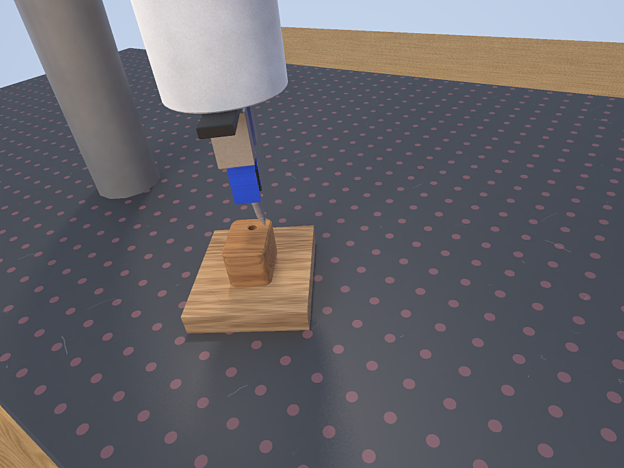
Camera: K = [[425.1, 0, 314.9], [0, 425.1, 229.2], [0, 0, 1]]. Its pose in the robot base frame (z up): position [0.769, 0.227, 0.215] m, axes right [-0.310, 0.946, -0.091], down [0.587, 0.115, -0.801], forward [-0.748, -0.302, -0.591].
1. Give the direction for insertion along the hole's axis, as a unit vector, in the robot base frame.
[0.00, 0.00, -1.00]
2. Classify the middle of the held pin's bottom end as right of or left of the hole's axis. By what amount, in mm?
right, 9.1 mm
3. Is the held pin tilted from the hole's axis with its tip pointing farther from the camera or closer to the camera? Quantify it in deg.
farther, 1 degree
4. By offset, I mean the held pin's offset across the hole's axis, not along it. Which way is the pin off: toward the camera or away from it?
Toward the camera, 10.7 mm.
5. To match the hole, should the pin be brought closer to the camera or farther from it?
Farther
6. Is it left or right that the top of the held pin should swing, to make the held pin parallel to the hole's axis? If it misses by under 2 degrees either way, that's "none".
right
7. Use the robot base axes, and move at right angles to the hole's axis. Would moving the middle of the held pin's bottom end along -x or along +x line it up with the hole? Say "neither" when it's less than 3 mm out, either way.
-x
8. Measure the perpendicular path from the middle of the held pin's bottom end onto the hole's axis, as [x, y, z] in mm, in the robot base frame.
[-4.4, -13.4, 0.0]
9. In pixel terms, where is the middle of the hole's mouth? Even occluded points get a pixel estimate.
(252, 226)
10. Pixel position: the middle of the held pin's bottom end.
(265, 225)
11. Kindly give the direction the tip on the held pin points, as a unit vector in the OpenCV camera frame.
[0.23, 0.75, 0.61]
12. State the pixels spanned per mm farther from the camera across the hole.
0.8
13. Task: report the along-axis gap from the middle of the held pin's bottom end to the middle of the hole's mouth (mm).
6.3 mm
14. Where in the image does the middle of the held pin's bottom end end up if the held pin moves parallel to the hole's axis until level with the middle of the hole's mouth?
(266, 232)
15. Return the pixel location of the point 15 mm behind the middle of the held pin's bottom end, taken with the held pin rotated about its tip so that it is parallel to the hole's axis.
(261, 208)
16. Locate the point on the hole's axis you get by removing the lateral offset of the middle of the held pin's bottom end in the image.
(250, 219)
